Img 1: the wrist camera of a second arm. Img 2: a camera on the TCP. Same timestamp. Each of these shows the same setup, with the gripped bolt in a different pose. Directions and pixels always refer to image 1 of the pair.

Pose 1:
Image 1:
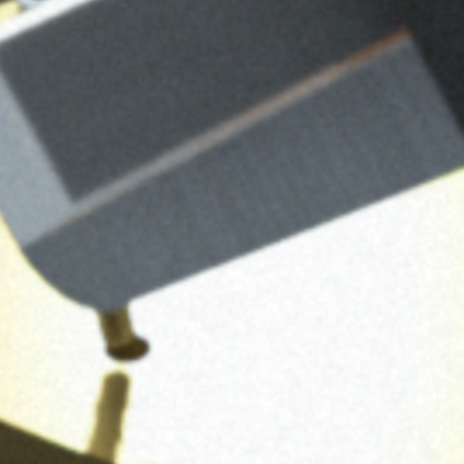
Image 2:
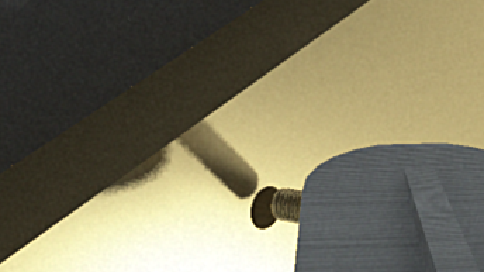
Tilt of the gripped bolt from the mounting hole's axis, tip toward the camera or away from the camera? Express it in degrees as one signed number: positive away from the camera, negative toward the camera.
1.2
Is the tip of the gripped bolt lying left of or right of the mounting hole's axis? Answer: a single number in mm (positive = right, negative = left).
-0.9
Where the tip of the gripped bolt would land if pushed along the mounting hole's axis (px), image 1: x=119, y=355
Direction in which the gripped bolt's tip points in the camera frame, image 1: [0.14, 0.71, 0.70]
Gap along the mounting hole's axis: 2.9 mm

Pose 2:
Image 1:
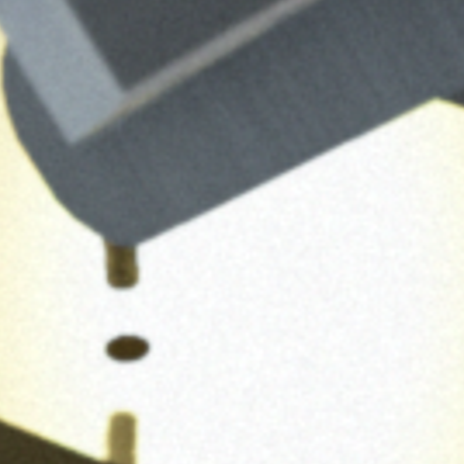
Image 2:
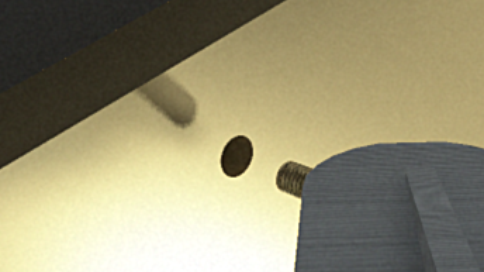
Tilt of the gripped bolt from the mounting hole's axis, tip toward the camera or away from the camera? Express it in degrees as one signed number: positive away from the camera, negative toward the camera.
0.0
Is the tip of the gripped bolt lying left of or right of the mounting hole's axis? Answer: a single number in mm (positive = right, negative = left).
0.0
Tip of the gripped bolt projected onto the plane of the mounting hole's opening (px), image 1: x=127, y=348
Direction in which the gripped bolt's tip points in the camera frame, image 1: [0.02, 0.73, 0.68]
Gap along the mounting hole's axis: 8.9 mm

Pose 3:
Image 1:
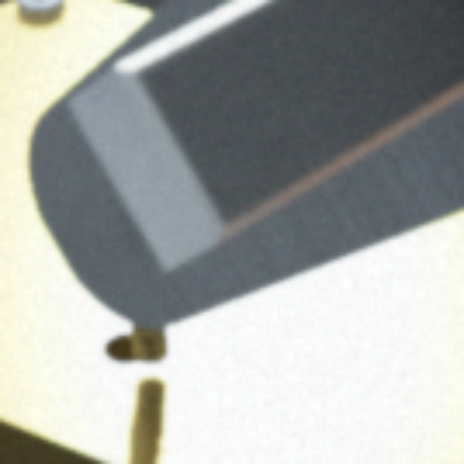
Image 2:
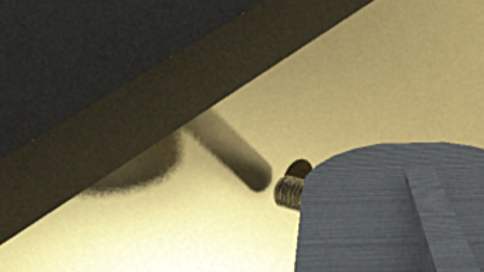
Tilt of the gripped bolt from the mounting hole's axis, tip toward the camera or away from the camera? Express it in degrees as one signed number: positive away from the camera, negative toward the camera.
0.8
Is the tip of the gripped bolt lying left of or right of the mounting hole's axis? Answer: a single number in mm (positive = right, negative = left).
2.5
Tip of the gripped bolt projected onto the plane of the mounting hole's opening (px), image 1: x=152, y=368
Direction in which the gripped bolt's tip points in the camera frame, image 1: [0.07, 0.72, 0.69]
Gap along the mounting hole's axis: 2.0 mm

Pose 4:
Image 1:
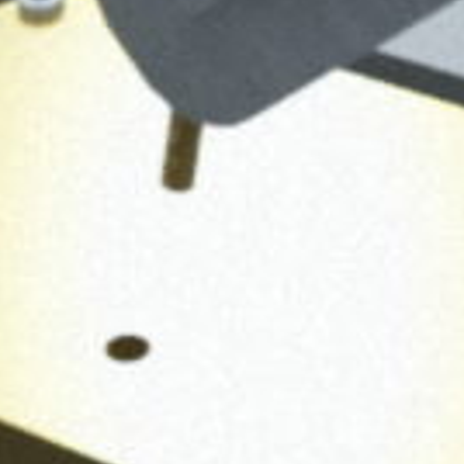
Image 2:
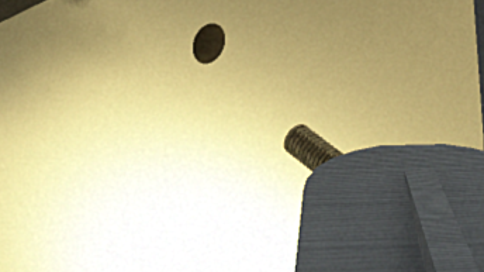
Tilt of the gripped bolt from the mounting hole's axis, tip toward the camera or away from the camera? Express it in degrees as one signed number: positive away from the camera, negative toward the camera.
-4.4
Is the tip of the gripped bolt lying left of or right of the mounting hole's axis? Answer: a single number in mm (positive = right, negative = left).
6.0
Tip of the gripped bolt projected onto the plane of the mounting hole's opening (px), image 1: x=183, y=332
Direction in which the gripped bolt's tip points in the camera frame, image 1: [-0.13, 0.78, 0.61]
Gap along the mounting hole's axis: 19.1 mm
